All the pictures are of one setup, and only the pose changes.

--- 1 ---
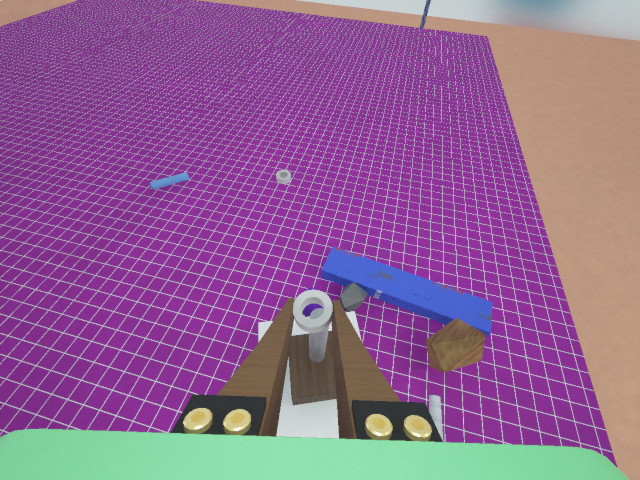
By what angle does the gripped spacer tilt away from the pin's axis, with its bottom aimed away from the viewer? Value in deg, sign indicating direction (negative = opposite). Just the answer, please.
2
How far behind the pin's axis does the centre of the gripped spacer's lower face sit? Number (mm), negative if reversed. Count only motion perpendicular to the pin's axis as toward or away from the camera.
-1
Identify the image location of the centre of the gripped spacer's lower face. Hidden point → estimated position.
(313, 314)

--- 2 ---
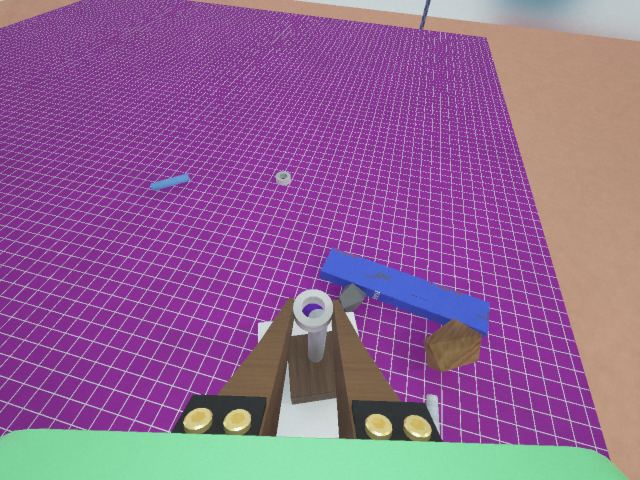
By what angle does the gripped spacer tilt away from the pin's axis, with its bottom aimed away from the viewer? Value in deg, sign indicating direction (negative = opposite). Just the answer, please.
0
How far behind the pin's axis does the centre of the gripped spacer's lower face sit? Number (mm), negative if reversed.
-2
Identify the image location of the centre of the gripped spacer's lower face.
(312, 313)

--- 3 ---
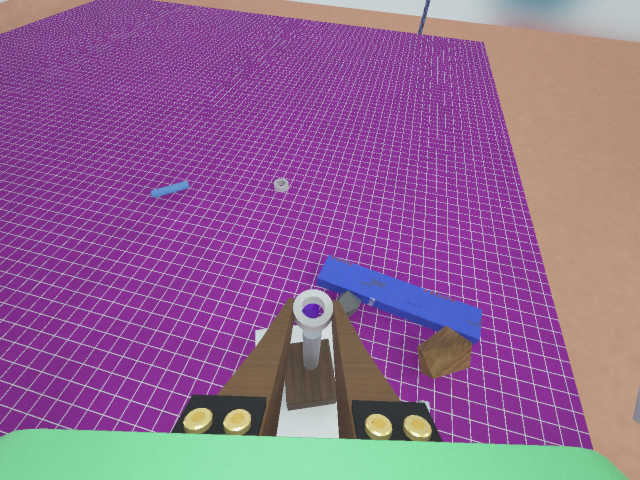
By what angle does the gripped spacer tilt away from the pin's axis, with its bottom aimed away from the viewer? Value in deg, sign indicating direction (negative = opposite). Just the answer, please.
0
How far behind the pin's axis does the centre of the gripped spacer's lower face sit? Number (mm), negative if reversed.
0
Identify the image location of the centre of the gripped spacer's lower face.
(312, 313)

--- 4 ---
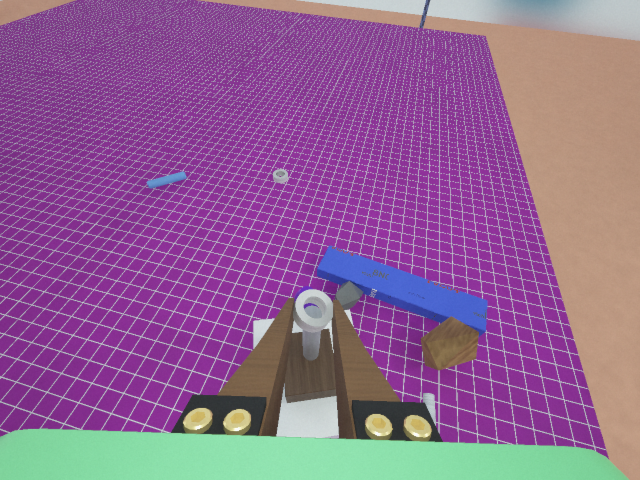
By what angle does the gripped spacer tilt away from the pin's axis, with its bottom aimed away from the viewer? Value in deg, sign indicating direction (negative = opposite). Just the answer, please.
-1
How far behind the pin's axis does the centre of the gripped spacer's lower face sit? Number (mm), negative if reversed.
-2
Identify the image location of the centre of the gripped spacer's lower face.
(311, 313)

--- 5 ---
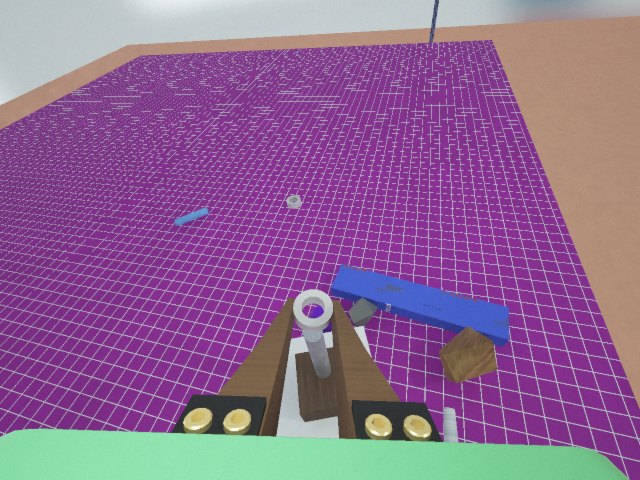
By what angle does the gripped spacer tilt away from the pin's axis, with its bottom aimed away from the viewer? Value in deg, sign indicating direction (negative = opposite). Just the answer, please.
6
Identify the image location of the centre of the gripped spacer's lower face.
(312, 313)

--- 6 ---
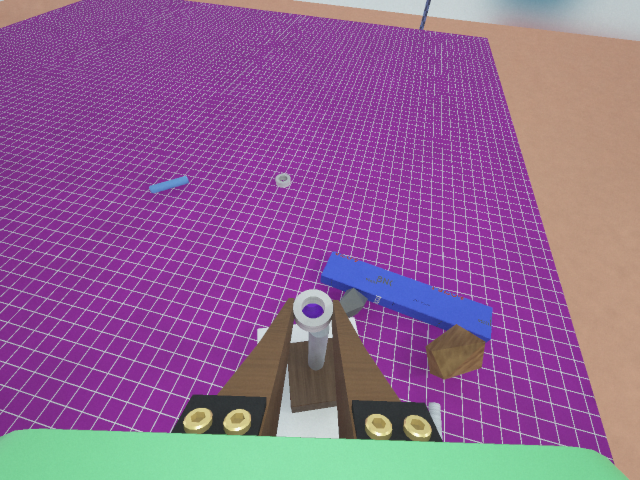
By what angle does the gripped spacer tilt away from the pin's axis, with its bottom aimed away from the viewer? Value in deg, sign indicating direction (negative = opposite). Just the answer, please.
0
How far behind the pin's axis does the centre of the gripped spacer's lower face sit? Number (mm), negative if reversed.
3
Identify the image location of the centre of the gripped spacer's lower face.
(312, 313)

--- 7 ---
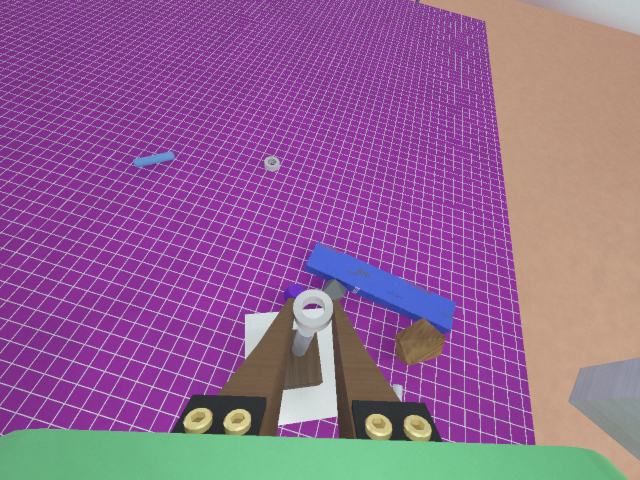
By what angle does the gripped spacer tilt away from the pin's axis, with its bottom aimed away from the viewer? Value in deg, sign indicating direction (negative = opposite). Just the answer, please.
-4
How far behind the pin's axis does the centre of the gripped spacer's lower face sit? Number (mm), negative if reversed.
-2
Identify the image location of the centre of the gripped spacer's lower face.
(312, 313)
